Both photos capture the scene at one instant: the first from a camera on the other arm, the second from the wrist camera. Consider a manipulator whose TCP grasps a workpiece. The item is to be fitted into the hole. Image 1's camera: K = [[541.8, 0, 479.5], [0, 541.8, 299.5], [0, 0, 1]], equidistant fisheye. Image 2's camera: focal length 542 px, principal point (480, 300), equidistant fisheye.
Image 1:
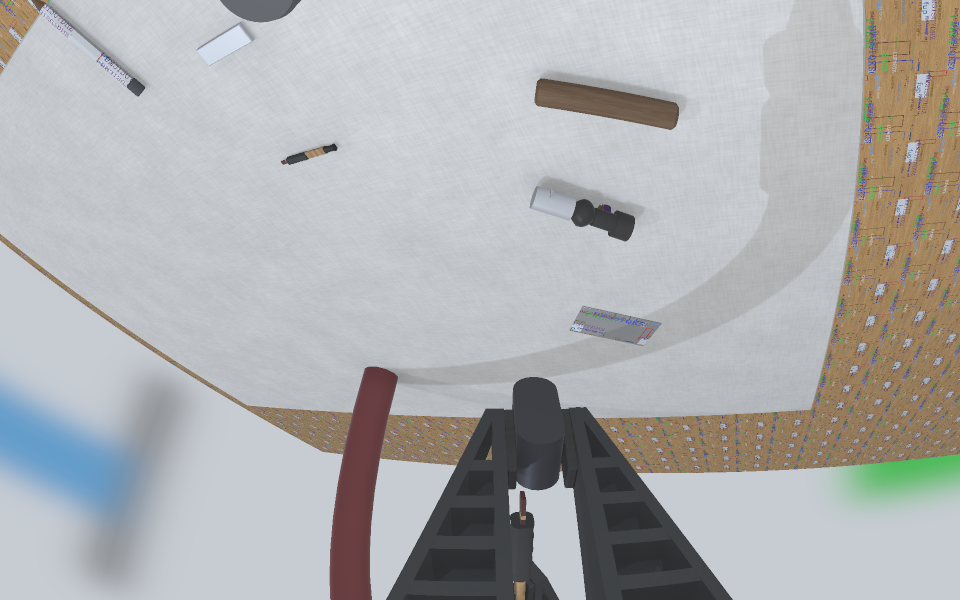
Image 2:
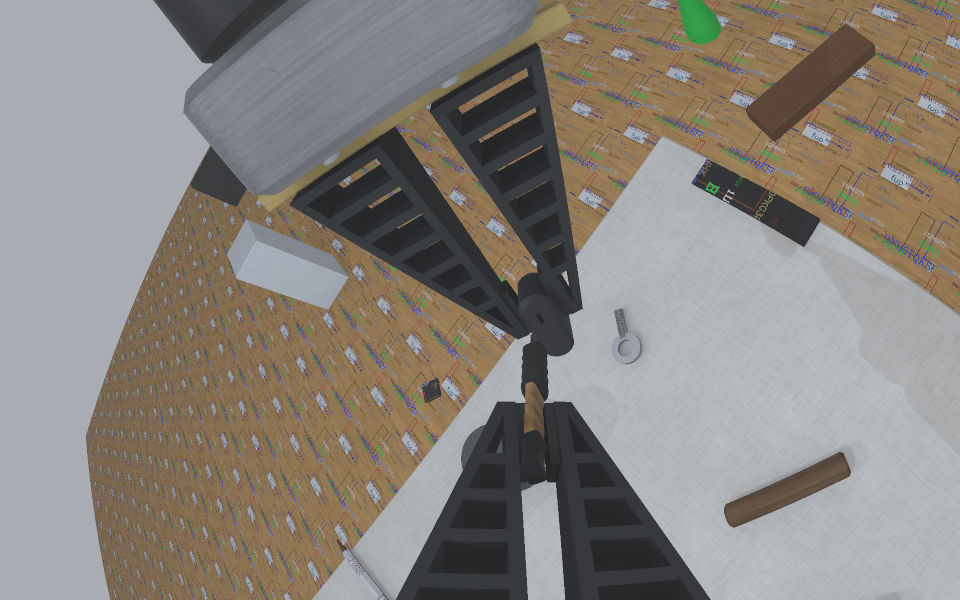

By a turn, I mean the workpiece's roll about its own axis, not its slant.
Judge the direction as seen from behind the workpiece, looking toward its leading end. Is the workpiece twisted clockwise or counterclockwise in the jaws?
Counterclockwise

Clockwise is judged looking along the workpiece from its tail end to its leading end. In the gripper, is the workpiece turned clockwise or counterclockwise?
Counterclockwise

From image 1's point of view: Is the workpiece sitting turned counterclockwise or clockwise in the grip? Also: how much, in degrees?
Clockwise, 28.2°

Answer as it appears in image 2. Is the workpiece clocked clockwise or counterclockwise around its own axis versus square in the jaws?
Counterclockwise

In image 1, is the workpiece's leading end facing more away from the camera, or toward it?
Toward
